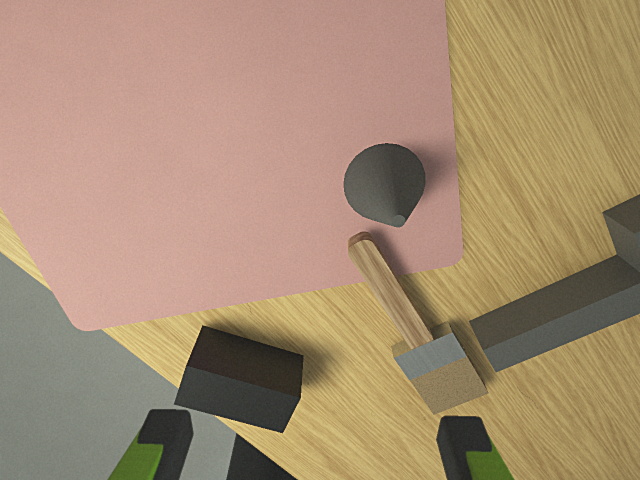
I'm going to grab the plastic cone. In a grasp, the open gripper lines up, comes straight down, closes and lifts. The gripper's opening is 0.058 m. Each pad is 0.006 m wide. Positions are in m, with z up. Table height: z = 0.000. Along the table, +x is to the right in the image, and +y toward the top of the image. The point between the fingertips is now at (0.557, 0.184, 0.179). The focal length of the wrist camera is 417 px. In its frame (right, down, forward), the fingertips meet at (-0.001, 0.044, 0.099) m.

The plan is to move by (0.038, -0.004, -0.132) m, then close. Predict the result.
It's held firmly, and lifts cleanly.
